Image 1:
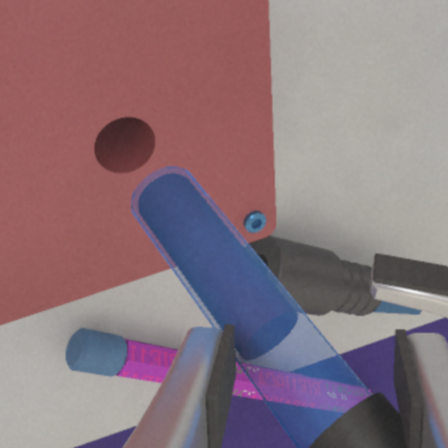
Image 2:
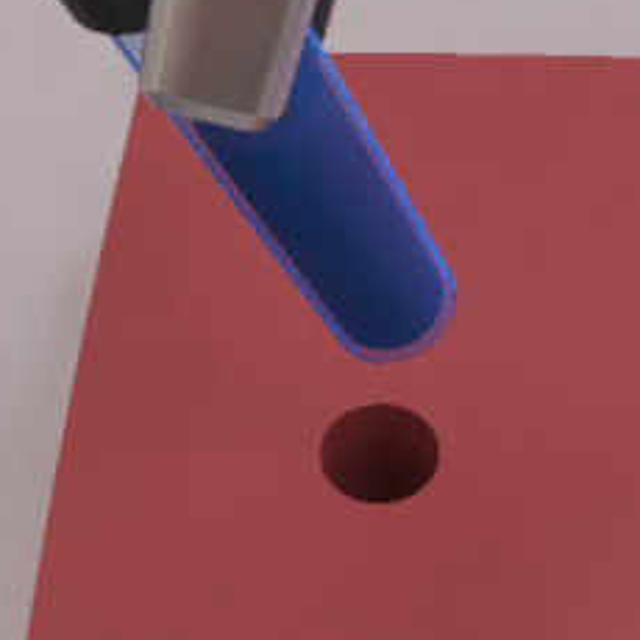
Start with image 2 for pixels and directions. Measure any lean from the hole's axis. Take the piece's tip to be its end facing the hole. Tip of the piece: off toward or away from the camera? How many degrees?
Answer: Away, 9°
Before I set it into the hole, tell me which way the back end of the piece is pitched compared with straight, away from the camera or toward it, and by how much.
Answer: Toward the camera by 9°
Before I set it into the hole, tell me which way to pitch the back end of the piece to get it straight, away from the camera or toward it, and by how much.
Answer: Away from the camera by 9°
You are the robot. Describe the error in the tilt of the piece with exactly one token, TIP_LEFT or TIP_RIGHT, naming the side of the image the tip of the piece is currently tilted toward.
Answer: TIP_RIGHT
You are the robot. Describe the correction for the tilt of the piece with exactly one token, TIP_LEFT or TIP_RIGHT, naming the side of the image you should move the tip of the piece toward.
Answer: TIP_LEFT
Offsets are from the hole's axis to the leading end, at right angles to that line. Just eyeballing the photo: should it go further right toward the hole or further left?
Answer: It should go further left.
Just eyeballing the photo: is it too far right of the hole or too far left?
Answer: It's too far right.
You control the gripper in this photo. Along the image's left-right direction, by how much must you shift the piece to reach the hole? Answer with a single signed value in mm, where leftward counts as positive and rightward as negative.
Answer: +2.0 mm
